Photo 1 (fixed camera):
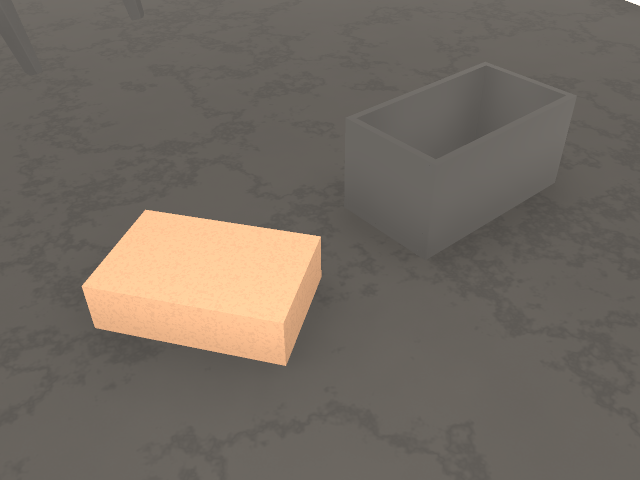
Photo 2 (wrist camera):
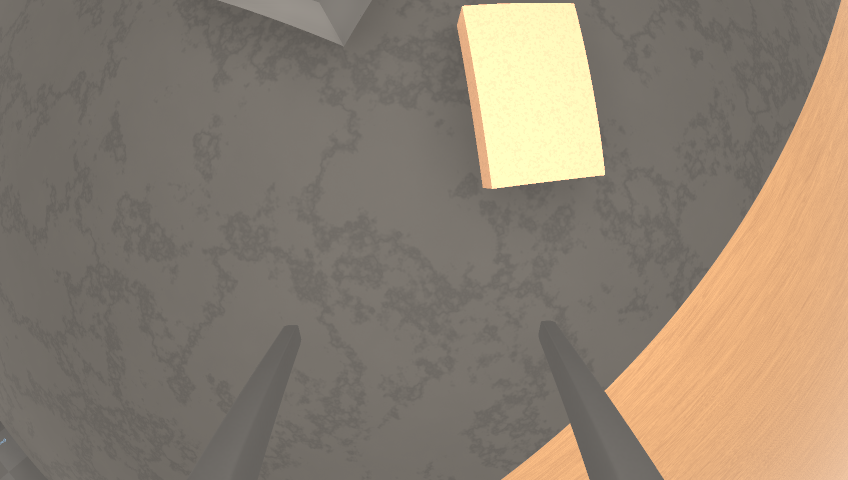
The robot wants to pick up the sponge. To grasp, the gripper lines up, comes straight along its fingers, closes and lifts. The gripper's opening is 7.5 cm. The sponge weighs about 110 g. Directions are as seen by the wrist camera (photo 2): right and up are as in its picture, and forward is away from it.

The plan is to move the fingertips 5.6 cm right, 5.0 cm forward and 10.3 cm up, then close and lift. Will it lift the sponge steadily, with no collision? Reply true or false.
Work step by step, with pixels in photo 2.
Open fingertips: (462, 76) and (610, 87)
Their height above the table: 2.9 cm
Way in: clear.
Between the pads: nothing. They close 0.3 cm short of it.
Answer: false

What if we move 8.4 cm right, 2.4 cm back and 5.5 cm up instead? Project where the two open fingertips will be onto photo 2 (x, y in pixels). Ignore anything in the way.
(601, 138) and (775, 160)

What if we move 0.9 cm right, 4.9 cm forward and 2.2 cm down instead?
(357, 355) and (525, 350)

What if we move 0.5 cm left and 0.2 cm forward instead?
(285, 330) and (521, 328)
